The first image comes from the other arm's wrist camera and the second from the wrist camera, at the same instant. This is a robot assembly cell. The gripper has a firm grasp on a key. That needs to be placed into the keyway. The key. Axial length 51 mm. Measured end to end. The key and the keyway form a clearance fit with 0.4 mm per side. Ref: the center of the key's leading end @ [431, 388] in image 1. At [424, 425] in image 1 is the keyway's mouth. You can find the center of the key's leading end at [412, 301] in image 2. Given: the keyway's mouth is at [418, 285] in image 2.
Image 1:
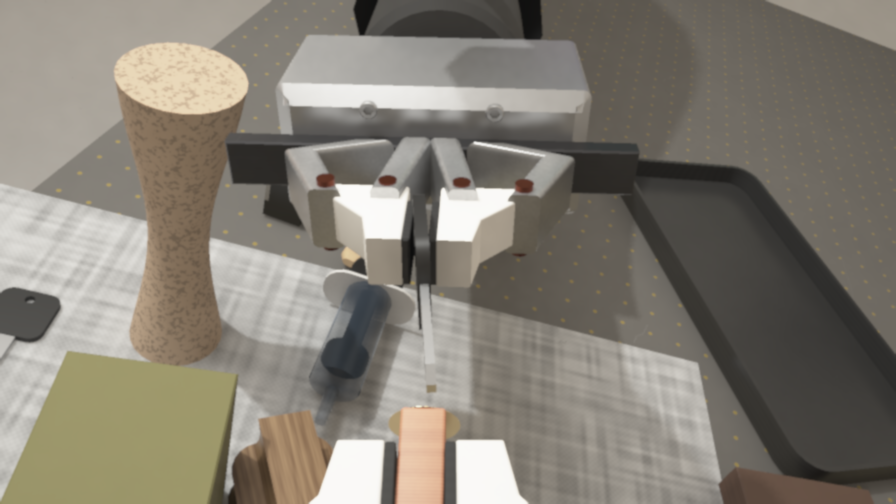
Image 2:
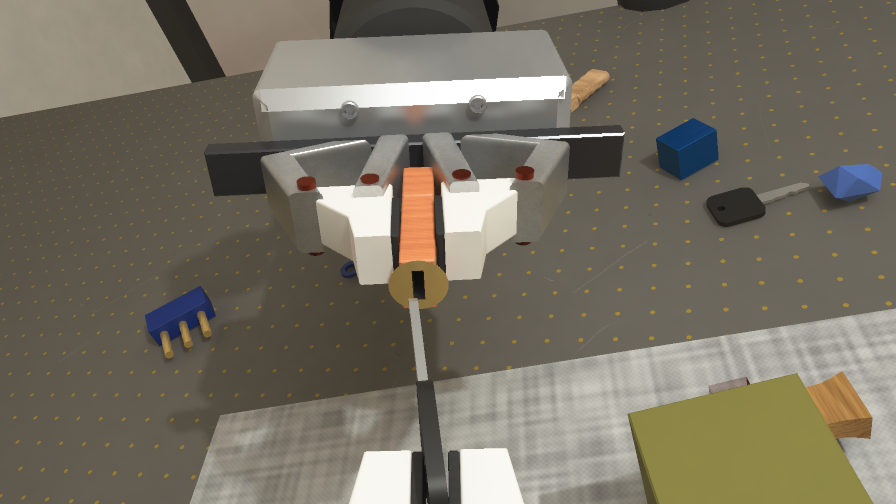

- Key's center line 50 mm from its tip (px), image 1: [419, 231]
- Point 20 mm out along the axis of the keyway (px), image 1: [428, 333]
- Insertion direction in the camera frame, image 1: [-0.02, 0.74, -0.67]
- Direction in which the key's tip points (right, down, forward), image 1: [0.07, 0.60, -0.80]
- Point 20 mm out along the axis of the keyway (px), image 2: [417, 347]
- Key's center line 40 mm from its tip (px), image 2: [434, 479]
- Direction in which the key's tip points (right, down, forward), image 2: [-0.12, -0.70, 0.70]
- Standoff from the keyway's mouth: 6.9 mm
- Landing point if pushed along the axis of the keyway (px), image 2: [413, 281]
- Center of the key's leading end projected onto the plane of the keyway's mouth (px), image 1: [430, 422]
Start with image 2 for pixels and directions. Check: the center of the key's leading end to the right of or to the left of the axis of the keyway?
Left
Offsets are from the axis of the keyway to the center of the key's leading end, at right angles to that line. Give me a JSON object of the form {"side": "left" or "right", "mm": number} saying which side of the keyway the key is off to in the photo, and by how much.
{"side": "left", "mm": 1.1}
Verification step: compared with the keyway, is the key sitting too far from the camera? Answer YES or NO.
NO
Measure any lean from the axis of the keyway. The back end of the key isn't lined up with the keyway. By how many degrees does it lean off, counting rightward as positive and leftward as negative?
+6°
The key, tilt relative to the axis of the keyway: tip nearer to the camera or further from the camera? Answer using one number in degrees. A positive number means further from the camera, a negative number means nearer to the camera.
-11
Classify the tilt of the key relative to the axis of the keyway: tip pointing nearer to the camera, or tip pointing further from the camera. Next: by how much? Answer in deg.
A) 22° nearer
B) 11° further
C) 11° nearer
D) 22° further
C
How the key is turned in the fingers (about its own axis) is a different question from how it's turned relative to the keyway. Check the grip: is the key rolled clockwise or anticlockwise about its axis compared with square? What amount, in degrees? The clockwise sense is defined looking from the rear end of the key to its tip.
Clockwise, 1°
